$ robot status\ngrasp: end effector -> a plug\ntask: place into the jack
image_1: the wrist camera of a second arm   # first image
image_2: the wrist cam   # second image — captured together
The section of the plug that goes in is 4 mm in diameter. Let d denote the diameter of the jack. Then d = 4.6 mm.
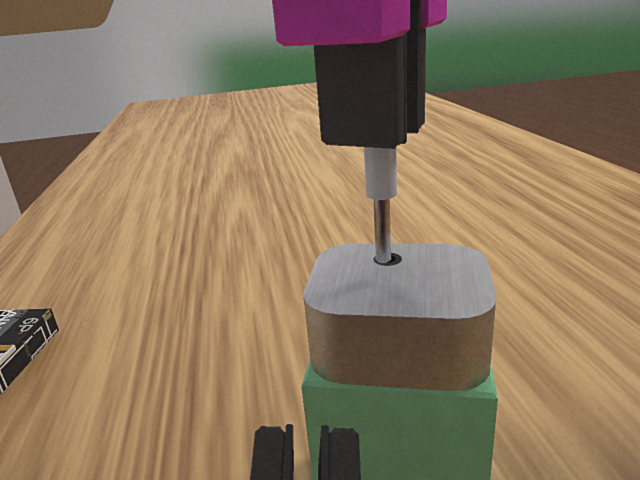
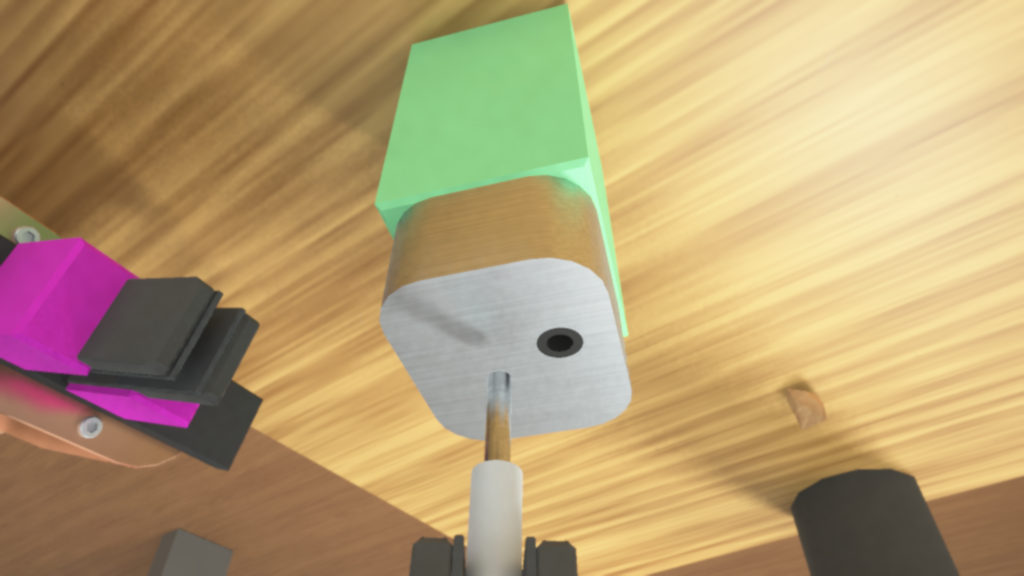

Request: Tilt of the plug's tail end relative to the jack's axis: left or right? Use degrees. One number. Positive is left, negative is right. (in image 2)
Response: +1
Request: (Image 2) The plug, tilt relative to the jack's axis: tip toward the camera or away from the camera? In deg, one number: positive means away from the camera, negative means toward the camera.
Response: 0
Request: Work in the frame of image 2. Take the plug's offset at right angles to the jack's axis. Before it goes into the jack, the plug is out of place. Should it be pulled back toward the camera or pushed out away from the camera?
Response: Pulled back
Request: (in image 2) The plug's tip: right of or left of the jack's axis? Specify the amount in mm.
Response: 10.2 mm left
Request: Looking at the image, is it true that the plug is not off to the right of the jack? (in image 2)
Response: Yes
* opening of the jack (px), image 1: (387, 259)
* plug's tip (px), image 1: (383, 260)
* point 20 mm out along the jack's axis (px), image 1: (386, 191)
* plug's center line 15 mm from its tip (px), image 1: (381, 205)
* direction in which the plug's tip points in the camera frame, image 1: [0.08, 0.90, 0.43]
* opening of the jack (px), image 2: (559, 342)
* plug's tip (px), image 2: (499, 375)
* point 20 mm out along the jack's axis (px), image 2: (566, 446)
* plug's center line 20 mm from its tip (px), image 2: (496, 485)
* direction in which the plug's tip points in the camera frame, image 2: [0.01, -0.71, 0.70]
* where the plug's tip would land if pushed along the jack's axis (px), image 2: (500, 351)
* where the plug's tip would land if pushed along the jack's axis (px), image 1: (383, 277)
